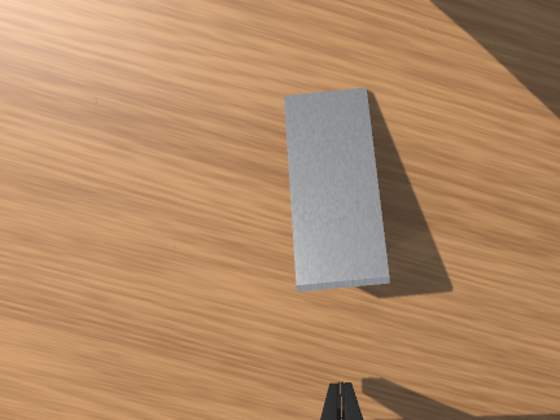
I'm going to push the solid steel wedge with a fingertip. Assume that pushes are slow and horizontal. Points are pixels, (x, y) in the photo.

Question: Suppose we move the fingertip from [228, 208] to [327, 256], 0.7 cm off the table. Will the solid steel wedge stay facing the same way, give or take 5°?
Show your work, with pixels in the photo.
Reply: In the photo, it goes mostly right.
The center of mass is at [336, 205].
The push's line passes below the center of mass.
Pushing right, below the center of mass, turns it counterclockwise.
Answer: No.
